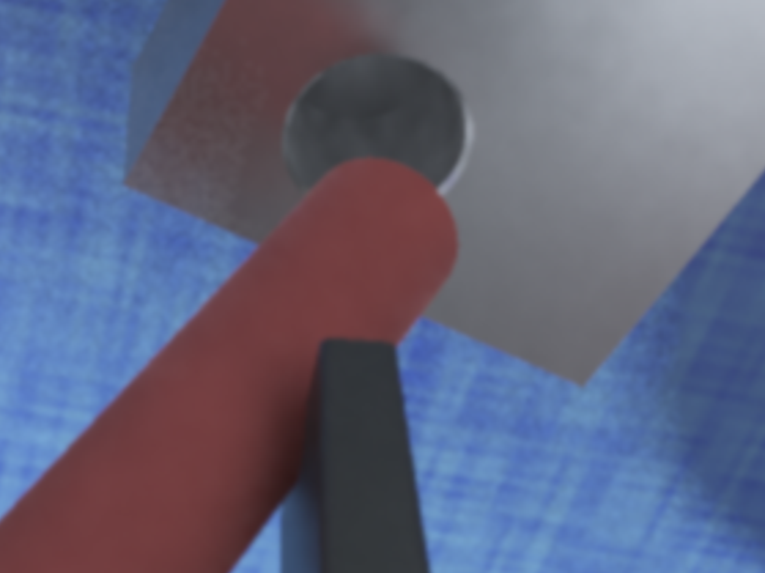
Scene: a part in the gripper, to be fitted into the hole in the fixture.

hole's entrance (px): (377, 140)
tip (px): (382, 232)
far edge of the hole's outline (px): (389, 215)
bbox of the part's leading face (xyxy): [308, 158, 458, 303]
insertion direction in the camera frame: [-0.01, -0.62, 0.78]
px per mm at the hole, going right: 13.4
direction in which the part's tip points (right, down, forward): [0.44, -0.52, 0.73]
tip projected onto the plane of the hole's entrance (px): (371, 165)
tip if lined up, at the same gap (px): (388, 207)

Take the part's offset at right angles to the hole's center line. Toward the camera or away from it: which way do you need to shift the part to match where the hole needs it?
Toward

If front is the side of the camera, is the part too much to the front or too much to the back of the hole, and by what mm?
Too much to the back, 2 mm.

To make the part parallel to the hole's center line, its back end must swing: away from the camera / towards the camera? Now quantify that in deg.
away, 9°

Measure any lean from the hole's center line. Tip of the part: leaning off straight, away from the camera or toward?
Away

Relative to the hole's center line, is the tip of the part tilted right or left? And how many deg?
right, 25°

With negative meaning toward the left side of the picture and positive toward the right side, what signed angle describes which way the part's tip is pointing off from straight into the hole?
+25°
